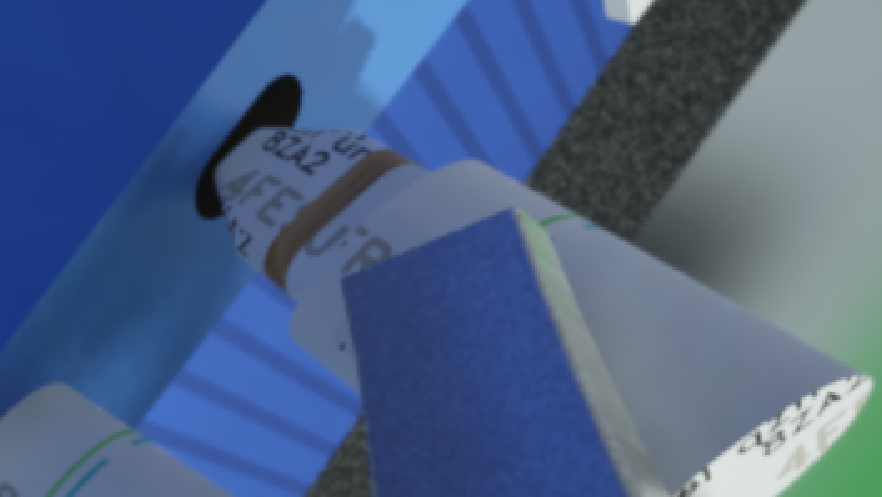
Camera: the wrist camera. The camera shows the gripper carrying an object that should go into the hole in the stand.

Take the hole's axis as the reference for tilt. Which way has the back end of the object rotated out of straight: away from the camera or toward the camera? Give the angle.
Toward the camera, 8°
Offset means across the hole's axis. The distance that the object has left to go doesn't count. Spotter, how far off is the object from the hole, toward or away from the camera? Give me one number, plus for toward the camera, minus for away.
+2 mm
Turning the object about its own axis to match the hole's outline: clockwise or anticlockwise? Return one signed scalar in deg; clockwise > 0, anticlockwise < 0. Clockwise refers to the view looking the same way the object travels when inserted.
-2
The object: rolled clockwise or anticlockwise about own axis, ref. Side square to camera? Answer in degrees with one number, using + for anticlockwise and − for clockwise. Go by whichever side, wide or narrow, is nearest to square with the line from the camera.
-14
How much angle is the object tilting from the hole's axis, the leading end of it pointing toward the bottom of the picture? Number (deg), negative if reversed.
-9
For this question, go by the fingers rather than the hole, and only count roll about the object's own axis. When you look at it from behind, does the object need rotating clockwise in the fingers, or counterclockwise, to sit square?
counterclockwise
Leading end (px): (242, 157)
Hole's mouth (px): (249, 148)
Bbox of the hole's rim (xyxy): [194, 73, 302, 220]
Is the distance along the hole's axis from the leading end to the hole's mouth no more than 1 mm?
Yes
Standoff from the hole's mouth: 1 mm
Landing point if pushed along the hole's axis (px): (235, 154)
